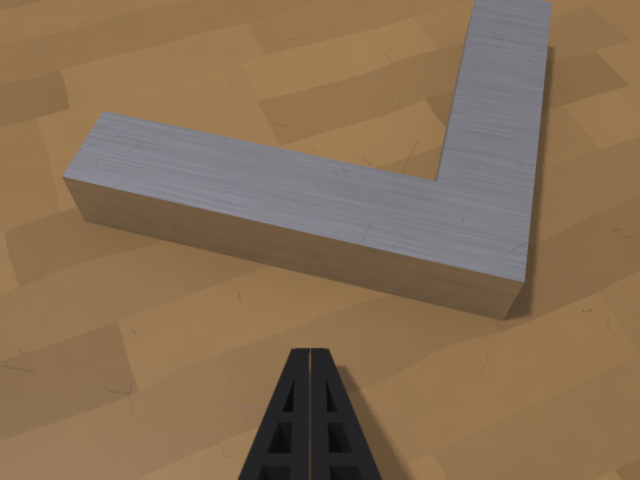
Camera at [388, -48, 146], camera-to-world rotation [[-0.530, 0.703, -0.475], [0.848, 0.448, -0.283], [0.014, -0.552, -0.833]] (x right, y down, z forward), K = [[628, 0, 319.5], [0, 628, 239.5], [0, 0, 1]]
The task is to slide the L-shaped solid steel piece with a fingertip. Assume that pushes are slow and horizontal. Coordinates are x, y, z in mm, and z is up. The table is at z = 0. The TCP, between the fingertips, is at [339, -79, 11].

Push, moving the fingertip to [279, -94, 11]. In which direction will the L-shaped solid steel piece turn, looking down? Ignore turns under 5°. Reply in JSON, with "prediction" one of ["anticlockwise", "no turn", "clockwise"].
{"prediction": "no turn"}

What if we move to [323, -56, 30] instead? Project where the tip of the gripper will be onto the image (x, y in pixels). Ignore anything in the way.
[445, 314]

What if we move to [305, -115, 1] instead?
[268, 213]
